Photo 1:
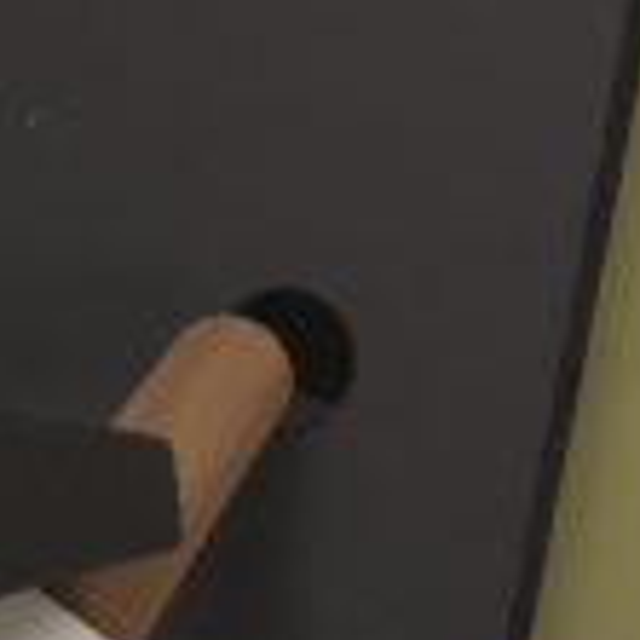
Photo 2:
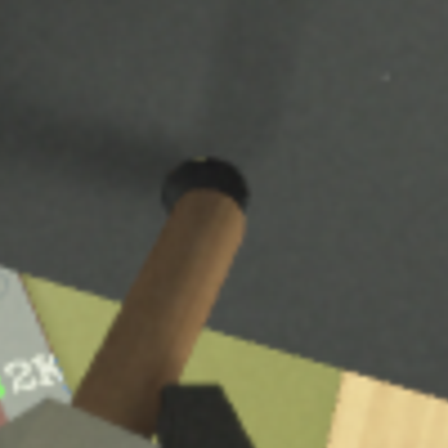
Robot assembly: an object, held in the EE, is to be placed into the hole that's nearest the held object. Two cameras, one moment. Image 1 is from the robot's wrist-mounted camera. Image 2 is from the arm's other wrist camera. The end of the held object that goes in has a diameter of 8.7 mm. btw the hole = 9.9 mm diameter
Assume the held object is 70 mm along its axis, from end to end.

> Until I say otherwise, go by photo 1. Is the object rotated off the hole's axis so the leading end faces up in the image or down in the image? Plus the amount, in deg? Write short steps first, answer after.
Leading end at (229,374)
30 mm back along its center line: (98,565)
If it were straight, that would be at (80,429)
The difference has a component of 134.8 px down in the image
At about 17.81 px/mm, that's 134.8 / 17.81 = 7.6 mm
Its back end leans asin(7.6 / 30) = 15° that way, so its leading end points up in the image
=> up, 15°
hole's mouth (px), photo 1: (283,360)
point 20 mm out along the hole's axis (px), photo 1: (202,391)
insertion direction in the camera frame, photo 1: [0.38, -0.10, 0.92]
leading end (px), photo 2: (208,221)
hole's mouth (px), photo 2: (205,195)
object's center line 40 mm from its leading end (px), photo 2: (107,427)
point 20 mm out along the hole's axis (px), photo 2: (209,287)
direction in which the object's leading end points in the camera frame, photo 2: [0.33, -0.49, 0.81]
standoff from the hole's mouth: 8.7 mm
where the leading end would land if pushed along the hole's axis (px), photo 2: (206,184)
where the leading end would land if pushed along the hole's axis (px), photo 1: (263,362)
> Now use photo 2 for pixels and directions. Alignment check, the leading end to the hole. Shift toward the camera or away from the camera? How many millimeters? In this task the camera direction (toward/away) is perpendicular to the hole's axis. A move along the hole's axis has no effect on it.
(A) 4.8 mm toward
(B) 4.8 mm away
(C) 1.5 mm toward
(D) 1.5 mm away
D
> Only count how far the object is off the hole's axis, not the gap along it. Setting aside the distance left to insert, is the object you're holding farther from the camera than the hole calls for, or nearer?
Nearer
